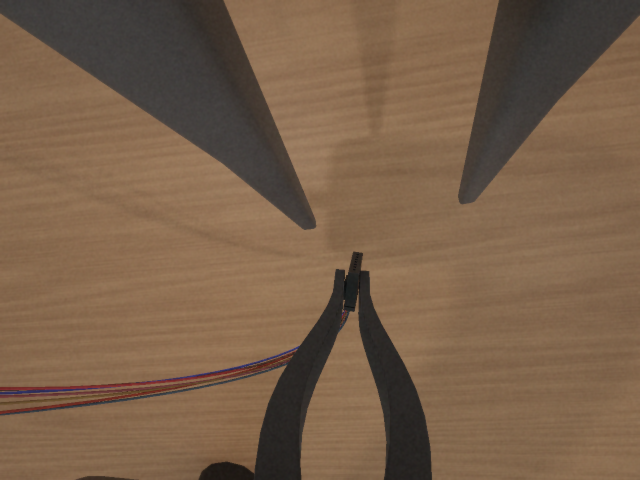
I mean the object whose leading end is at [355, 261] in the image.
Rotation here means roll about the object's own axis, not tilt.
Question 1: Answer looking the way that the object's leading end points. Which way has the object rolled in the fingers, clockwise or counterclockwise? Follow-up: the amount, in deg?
5° counterclockwise
